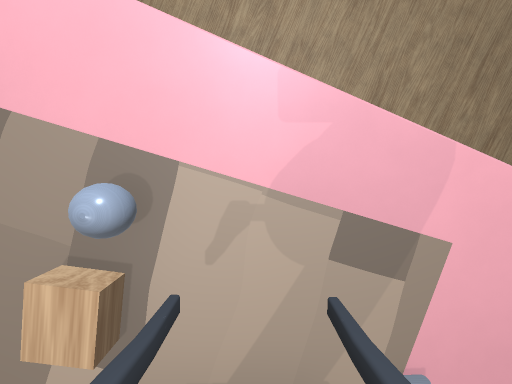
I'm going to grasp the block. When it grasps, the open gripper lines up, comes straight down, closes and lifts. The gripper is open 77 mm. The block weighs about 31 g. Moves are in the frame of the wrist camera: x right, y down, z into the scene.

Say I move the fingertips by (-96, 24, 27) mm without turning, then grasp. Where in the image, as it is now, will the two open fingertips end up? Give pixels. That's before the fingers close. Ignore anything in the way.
(48, 318) and (166, 320)

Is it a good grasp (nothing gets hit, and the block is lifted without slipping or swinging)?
No
